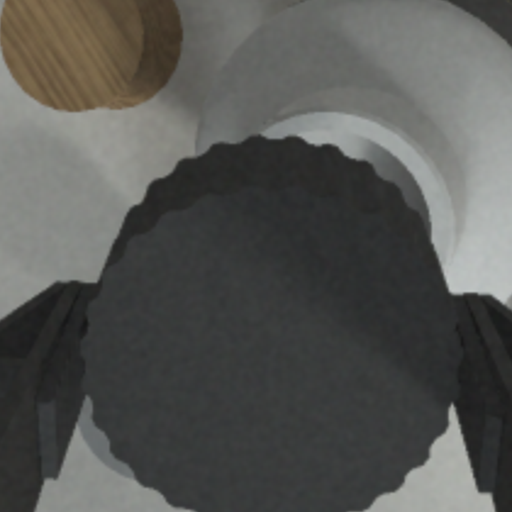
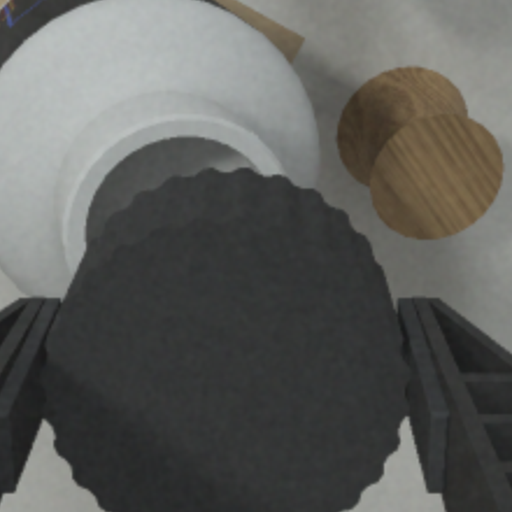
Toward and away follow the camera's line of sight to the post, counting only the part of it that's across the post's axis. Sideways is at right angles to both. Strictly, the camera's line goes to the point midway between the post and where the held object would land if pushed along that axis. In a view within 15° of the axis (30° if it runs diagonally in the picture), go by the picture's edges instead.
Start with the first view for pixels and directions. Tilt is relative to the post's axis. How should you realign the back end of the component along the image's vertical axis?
Tilt it up
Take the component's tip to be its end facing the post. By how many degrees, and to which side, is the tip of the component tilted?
14° to the left
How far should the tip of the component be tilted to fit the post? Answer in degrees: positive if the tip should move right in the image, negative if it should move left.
+14°
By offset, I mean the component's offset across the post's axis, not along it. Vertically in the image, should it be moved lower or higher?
Lower
